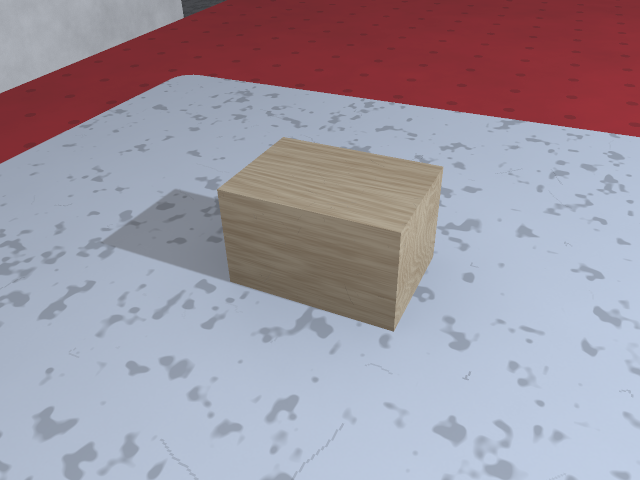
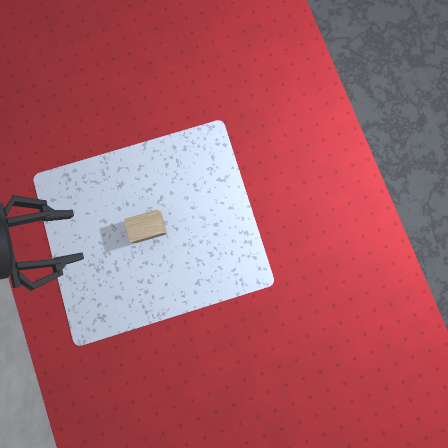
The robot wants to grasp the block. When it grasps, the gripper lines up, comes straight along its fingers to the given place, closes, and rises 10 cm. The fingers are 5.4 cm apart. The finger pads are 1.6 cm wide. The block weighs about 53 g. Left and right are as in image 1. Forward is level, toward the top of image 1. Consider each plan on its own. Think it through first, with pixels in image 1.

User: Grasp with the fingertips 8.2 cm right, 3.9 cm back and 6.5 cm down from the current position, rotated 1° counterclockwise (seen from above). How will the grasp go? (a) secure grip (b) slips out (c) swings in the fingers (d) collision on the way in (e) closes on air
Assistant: Open fingertips: (337, 190) and (402, 116)
Their height above the table: 4.7 cm
Way in: clear.
Between the pads: nothing. They close 0.8 cm short of it.
Answer: e

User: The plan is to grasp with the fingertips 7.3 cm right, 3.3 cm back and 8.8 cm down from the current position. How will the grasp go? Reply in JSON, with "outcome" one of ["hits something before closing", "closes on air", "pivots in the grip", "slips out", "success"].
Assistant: Open fingertips: (303, 250) and (371, 171)
Their height above the table: 2.4 cm
Way in: clear.
The fingers overlap it by 2.5 cm from their tips.
Width at the pads: 4.1 cm
Once gripped, the pads press on it head-on.
Weight: about 53 g
Center of mass: (333, 225)
The pads can hold that.
Answer: {"outcome": "success"}
